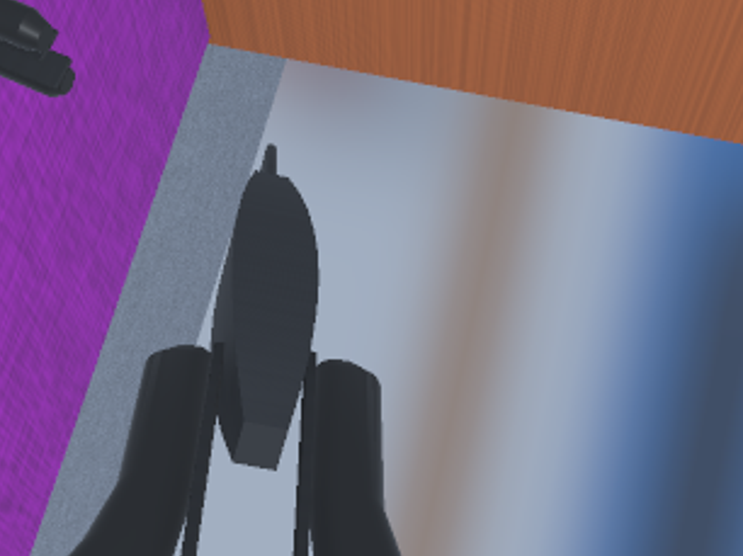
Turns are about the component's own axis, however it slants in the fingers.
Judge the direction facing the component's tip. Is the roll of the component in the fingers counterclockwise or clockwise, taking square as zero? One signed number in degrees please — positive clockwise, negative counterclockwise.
-9
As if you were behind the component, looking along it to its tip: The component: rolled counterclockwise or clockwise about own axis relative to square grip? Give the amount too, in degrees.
9° clockwise
